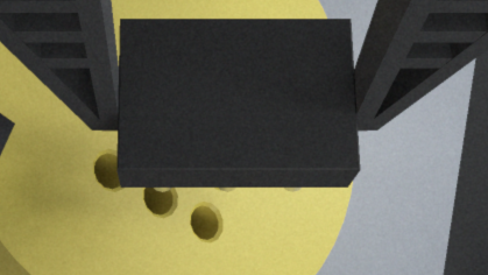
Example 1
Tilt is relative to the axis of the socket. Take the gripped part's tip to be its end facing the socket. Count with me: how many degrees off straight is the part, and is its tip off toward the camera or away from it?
31 degrees, away from the camera.
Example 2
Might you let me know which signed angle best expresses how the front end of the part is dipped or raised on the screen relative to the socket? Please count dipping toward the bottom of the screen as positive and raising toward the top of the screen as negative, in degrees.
+14°
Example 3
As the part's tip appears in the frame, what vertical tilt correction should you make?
Tip tilted up
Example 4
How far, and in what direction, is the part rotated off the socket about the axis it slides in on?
19 degrees counterclockwise
